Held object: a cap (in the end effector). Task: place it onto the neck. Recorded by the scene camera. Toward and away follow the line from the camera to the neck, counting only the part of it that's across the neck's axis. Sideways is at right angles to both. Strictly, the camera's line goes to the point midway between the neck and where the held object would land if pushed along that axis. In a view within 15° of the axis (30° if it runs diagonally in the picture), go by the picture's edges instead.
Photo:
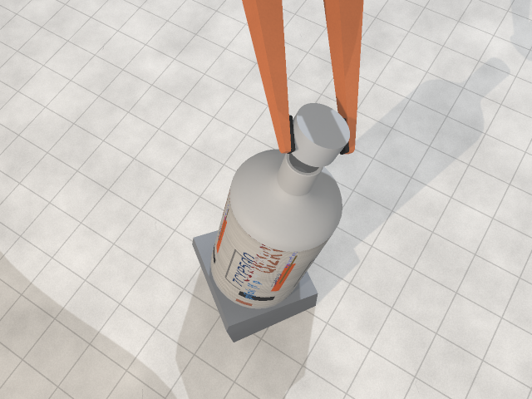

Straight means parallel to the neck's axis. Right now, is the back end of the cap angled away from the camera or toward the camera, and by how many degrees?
Away from the camera, 6 degrees

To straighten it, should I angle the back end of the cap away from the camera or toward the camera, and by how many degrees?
Toward the camera, 6 degrees

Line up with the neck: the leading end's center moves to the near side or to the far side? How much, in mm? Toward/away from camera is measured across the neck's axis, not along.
far side, 2.6 mm

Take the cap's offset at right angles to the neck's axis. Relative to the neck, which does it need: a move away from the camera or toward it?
away

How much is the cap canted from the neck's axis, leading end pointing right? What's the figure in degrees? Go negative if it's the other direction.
-7

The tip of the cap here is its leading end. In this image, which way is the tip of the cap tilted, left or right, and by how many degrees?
Left, 7 degrees

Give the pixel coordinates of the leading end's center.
(310, 144)

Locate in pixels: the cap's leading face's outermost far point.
(318, 127)

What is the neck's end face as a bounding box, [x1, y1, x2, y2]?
[285, 143, 324, 175]

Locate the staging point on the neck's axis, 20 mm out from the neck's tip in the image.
(317, 132)

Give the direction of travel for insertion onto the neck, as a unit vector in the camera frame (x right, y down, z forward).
[-0.20, 0.51, 0.84]

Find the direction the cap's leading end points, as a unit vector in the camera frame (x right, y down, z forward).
[-0.35, 0.52, 0.78]

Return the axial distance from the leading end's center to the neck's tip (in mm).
13.9 mm

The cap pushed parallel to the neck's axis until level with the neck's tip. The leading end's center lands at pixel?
(302, 162)

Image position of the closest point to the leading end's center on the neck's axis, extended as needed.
(313, 140)

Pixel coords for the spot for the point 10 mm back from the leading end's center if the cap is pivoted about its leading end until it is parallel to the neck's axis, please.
(317, 130)
